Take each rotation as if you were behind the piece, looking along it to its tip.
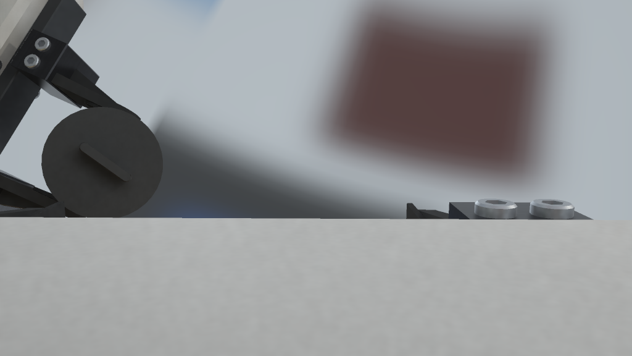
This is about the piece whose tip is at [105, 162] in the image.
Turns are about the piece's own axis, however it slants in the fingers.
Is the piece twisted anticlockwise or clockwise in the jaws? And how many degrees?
anticlockwise, 9 degrees
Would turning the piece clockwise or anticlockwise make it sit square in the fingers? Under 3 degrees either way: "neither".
clockwise
